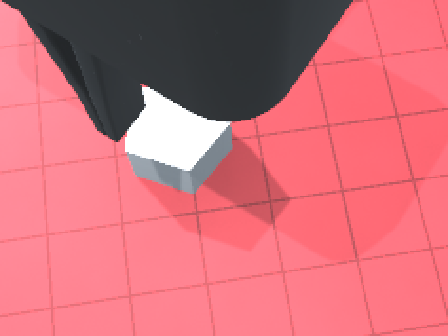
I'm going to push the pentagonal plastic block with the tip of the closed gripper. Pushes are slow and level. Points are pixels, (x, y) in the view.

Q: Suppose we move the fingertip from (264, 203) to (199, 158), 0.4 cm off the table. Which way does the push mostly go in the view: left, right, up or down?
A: left

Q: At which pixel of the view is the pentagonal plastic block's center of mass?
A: (176, 134)

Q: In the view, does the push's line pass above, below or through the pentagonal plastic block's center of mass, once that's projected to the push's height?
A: Through it

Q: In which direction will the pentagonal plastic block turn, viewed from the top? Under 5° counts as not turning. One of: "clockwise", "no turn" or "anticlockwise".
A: no turn
